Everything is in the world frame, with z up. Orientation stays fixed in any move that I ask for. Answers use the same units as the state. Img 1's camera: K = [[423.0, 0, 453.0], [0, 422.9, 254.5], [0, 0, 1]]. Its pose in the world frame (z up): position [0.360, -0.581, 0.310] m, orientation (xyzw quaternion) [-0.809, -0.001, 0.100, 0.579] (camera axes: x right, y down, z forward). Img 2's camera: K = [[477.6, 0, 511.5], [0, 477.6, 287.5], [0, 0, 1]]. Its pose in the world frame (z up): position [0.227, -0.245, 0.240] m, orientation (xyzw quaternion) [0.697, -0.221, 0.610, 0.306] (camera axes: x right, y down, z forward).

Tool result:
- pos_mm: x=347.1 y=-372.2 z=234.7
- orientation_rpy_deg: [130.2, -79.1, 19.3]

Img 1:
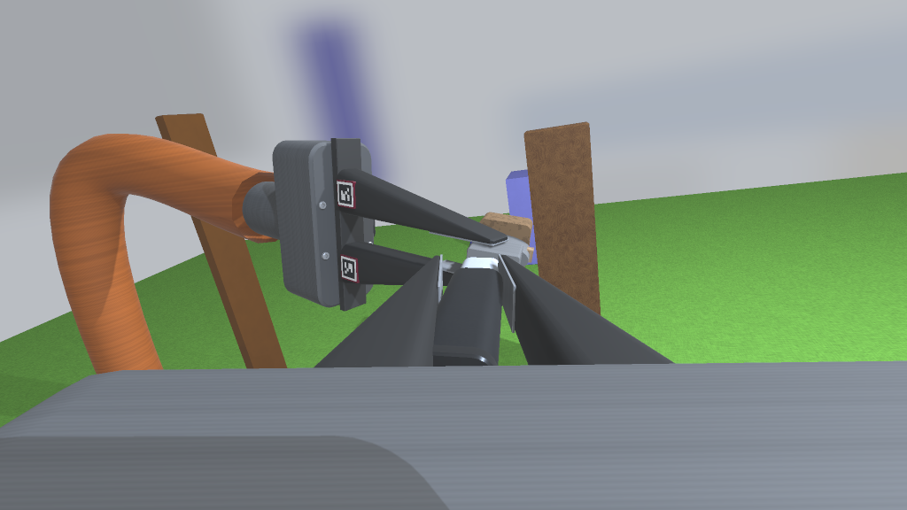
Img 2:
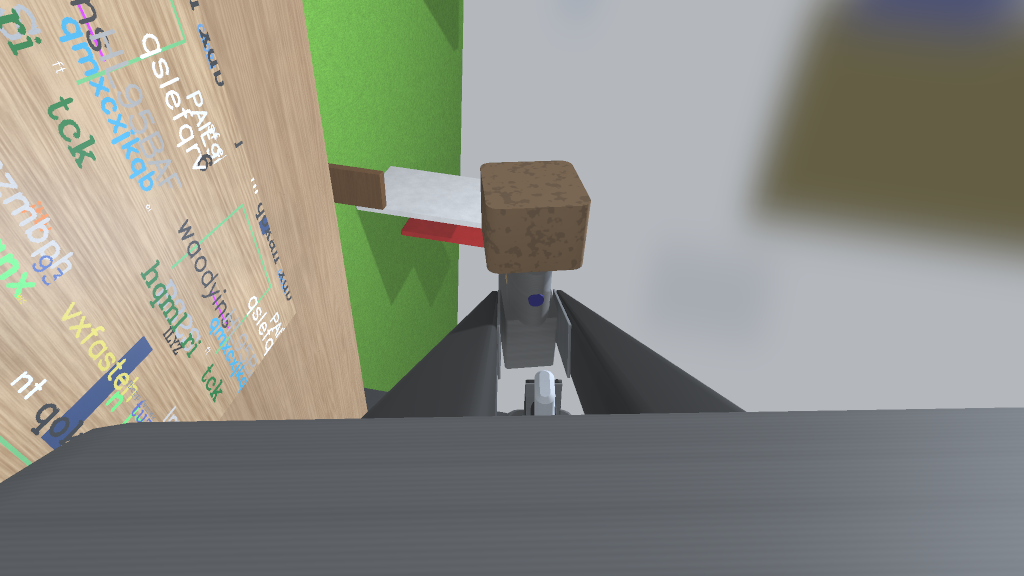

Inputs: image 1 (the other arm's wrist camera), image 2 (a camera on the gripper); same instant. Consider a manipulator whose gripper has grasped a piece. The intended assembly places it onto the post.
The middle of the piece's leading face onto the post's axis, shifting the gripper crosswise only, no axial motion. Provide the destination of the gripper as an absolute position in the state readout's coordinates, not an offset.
x=345.0 y=-371.4 z=242.8

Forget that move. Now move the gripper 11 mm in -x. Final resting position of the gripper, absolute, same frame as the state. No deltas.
x=336.1 y=-372.2 z=234.7
